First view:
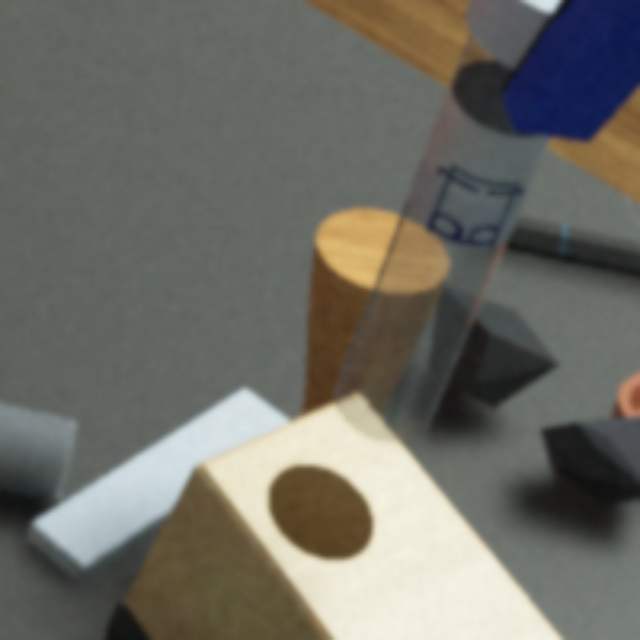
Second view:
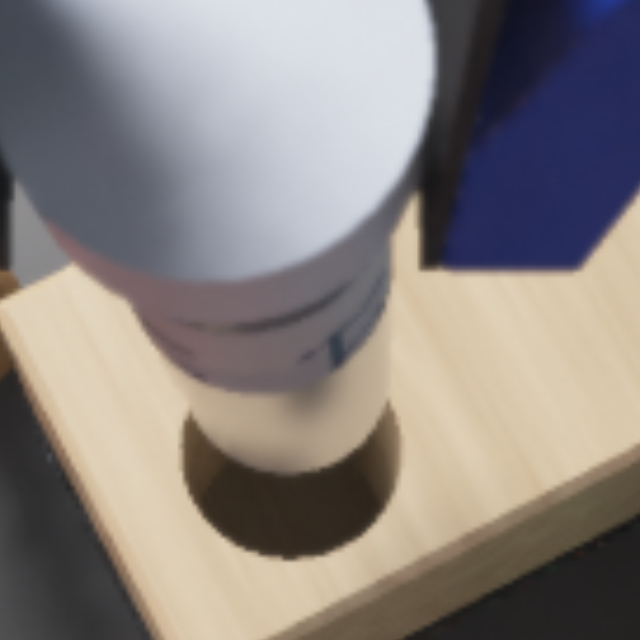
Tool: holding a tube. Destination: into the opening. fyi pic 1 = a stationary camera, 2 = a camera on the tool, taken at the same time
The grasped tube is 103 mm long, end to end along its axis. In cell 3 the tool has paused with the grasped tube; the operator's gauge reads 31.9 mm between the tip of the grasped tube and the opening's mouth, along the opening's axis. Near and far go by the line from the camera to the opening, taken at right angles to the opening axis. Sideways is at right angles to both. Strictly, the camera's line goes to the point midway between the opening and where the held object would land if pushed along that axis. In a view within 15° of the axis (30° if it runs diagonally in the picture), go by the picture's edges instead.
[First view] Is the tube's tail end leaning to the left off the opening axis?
Yes

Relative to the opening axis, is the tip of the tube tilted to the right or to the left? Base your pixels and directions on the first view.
Right
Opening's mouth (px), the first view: (320, 511)
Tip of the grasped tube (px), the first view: (380, 407)
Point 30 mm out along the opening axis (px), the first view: (377, 415)
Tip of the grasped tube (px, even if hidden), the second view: (287, 372)
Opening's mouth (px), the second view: (291, 450)
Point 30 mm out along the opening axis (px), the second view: (292, 379)
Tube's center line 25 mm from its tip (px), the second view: (275, 325)
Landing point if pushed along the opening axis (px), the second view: (287, 448)
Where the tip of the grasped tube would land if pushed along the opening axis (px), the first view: (321, 509)

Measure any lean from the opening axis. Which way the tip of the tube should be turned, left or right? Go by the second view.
It should be turned to the left.

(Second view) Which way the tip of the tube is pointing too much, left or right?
It points too much to the right.
